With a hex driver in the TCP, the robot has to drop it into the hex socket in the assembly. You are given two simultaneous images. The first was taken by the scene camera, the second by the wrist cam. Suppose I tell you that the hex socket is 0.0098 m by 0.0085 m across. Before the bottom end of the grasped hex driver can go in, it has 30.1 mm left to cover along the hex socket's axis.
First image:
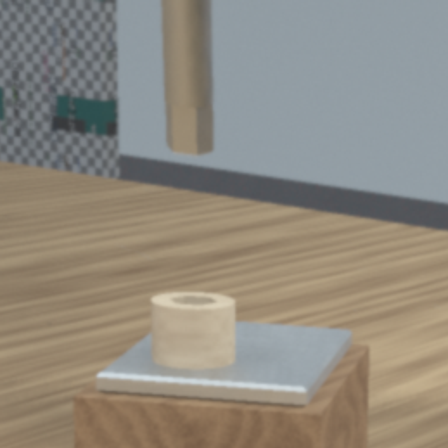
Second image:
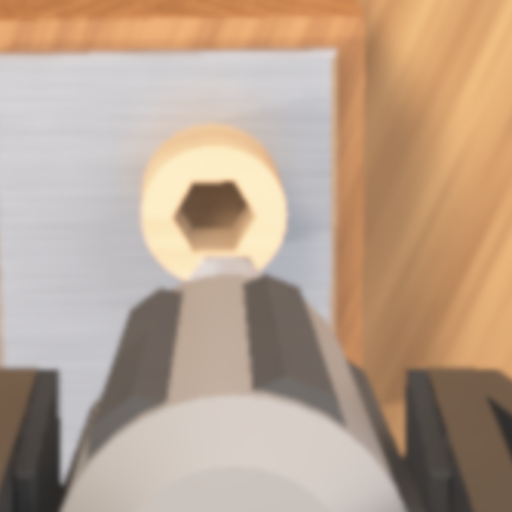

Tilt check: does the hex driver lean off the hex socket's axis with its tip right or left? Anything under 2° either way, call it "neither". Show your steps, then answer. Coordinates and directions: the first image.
Tip at (190, 150)
20 mm back along its center line: (187, 50)
If it were straight, that would be at (189, 47)
The difference has a component of 2.1 px left
At about 5.32 px/mm, that's 2.1 / 5.32 = 0.4 mm
Its tail end leans asin(0.4 / 20) = 1° that way, so its tip points right
Answer: neither
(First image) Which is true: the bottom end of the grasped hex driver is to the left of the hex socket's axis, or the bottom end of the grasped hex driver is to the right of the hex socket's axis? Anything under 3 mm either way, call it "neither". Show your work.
Tip at (190, 150), hex socket at (193, 300)
Gap along the axis ≈ 30.1 mm
Pushed straight in, it lands at (191, 299)
Its miss has a component of 2.2 px left
Scale that way ≈ 5.07 px/mm
Offset = 2.2 / 5.07 = 0.4 mm
Answer: neither
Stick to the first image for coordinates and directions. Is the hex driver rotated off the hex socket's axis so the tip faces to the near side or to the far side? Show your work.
If it were straight, the hex driver would be seen about 83° from end-on
It's seen about 73° from end-on
Its tail end leans 83 - 73 = 10° to the near side, so its tip points to the far side
Answer: far side
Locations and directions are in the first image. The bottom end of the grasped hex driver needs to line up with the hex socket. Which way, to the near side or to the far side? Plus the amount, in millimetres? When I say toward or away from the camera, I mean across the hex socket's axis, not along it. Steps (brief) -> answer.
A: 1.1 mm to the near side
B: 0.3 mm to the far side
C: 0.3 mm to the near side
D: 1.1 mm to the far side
The first image: tip at (190, 150), hex socket at (193, 300)
The second image: tip at (226, 293), hex socket at (214, 216)
Let g be the gap along the axis, d the offset away from the first image's camera, and s the offset to the right in the first image
s ≈ -0.4 mm
In the first image it looks 29.7 mm out along the axis: 0.98 g + 0.21 d = 29.7
In the second image it looks 8.2 mm out along the axis: 0.24 g + 0.96 d + 0.16 s = 8.2
Solving: g = 30.1 mm, d = 1.1 mm
Answer: A
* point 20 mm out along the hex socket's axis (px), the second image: (218, 260)
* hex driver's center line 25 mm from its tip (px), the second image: (227, 320)
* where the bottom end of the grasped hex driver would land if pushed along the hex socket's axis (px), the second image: (219, 223)
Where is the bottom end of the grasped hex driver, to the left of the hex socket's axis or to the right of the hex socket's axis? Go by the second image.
right
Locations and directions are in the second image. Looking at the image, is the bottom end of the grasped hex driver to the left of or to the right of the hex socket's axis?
right
